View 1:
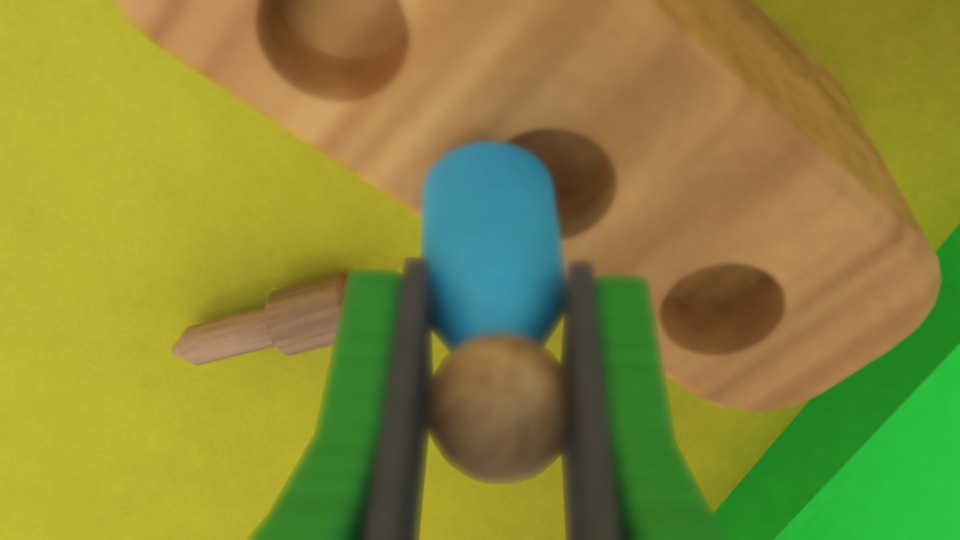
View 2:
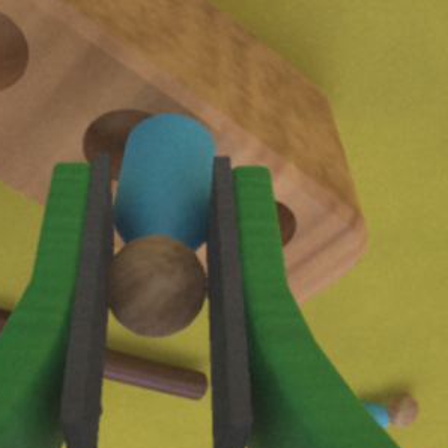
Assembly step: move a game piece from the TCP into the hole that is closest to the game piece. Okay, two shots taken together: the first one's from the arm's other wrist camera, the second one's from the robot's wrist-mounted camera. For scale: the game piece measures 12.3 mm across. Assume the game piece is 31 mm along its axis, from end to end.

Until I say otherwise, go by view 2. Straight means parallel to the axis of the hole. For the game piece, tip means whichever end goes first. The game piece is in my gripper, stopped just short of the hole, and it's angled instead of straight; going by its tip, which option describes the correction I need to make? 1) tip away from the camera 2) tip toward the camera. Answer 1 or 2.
2
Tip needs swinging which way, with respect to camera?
Toward the camera.
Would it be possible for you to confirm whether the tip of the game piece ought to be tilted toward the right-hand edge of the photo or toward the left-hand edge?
It ought to be tilted toward the left-hand edge.
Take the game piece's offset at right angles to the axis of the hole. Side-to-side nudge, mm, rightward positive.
-6 mm
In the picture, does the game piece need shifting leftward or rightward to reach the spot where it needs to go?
It needs shifting leftward.
